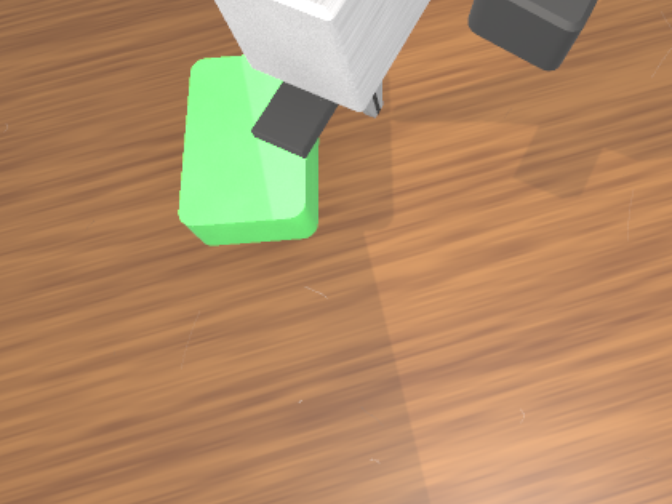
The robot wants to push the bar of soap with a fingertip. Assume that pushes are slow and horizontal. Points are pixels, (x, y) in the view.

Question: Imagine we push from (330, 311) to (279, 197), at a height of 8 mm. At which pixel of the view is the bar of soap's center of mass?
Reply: (253, 147)

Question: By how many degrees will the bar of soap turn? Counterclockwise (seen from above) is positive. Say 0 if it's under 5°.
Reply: 0
